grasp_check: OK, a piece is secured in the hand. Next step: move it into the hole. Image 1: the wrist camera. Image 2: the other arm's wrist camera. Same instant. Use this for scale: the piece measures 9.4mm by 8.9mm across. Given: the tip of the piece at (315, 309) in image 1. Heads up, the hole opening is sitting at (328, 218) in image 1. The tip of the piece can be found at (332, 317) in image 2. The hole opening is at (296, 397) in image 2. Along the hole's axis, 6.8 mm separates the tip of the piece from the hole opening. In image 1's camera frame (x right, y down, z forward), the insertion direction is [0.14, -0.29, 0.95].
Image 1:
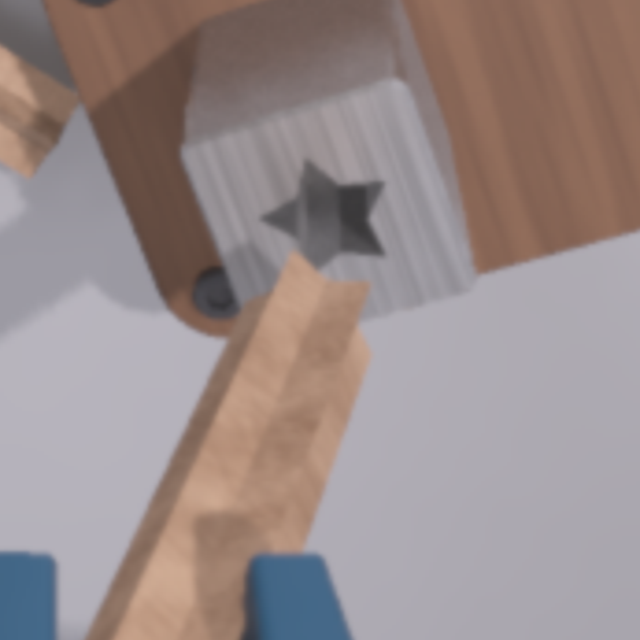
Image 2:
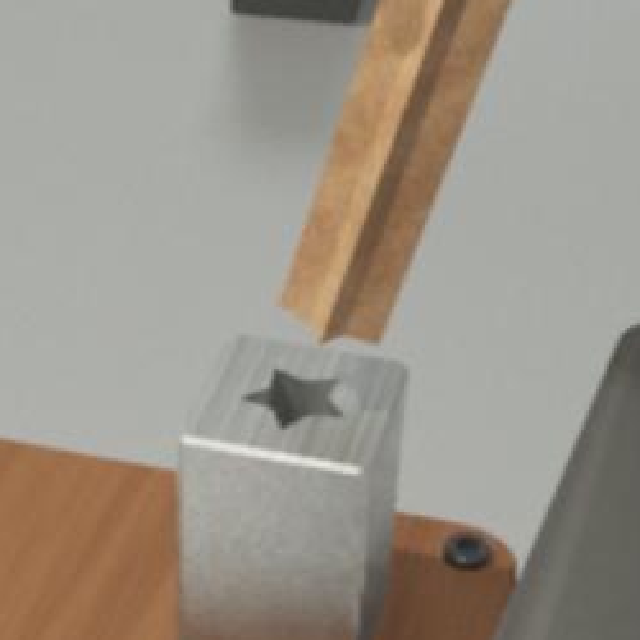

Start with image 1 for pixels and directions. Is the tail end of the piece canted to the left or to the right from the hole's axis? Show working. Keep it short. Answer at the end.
Tip at (315, 309)
30 mm back along its center line: (199, 589)
If it were straight, that would be at (321, 569)
The difference has a component of 123.3 px to the left
At about 18.09 px/mm, that's 123.3 / 18.09 = 6.8 mm
Its tail end leans asin(6.8 / 30) = 13° that way, so its tip points to the right
Answer: Left
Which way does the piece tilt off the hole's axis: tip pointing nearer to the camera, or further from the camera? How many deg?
Nearer, 4°
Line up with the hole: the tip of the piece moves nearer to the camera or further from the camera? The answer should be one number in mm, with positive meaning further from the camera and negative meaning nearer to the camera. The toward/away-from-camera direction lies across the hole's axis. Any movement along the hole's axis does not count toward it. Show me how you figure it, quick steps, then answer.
Image 1: tip at (315, 309), hole at (328, 218)
Image 2: tip at (332, 317), hole at (296, 397)
Let g be the gap along the axis, d the offset away from image 1's camera, and s the offset to the right in image 1
s ≈ -1.1 mm
In image 1 it looks 6.2 mm out along the axis: 0.43 g + 0.9 d + 0.01 s = 6.2
In image 2 it looks 7.1 mm out along the axis: 0.82 g + 0.49 d + 0.28 s = 7.1
Solving: g = 6.9 mm, d = 3.6 mm
Answer: -3.6
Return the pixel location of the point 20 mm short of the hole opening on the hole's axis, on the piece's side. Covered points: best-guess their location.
(333, 356)
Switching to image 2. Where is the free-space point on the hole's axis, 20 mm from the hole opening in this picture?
(306, 195)
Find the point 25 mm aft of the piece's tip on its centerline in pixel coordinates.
(423, 66)
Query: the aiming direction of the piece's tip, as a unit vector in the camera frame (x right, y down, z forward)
[-0.25, 0.72, 0.64]
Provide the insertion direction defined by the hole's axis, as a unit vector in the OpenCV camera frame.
[-0.02, 0.79, 0.62]
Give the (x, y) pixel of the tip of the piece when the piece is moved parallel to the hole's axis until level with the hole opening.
(328, 382)
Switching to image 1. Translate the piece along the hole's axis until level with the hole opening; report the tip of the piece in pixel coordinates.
(314, 264)
